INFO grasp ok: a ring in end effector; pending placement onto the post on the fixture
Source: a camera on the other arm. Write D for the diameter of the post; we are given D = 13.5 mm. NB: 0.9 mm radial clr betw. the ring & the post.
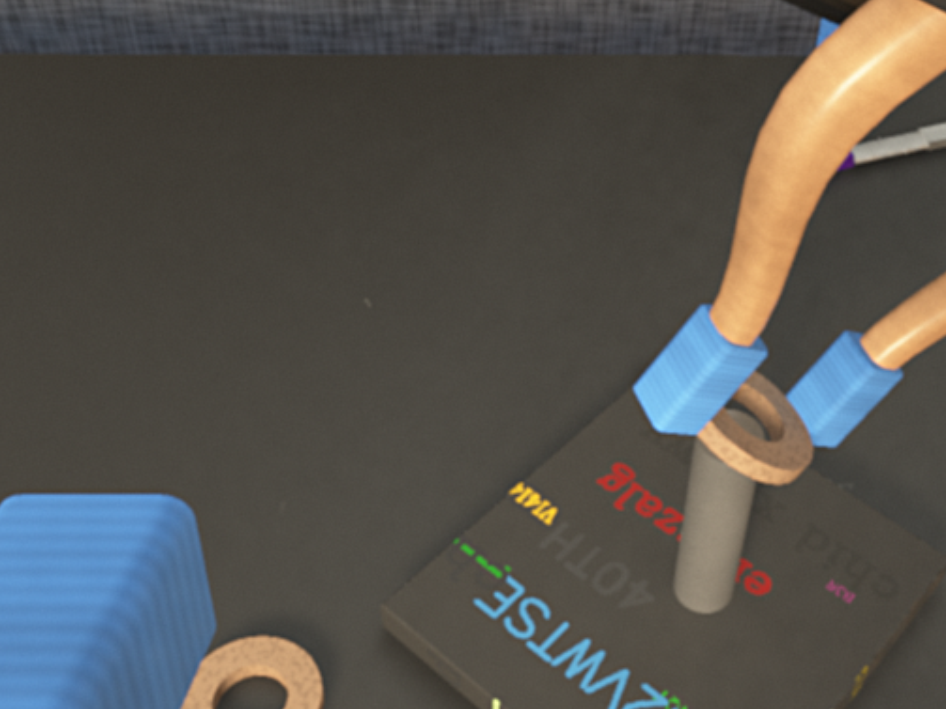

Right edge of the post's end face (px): (764, 442)
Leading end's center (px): (739, 425)
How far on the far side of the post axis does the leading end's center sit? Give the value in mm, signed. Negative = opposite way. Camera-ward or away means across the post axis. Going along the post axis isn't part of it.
-3.3
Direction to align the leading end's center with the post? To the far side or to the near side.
Far side
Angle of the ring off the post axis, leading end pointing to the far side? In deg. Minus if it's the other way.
-17
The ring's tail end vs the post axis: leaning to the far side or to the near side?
Far side
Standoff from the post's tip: 7.6 mm
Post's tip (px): (730, 436)
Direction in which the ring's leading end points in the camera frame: [-0.56, 0.71, 0.43]
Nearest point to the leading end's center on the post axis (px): (735, 410)
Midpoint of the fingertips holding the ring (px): (739, 418)
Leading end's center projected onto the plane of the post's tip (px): (734, 450)
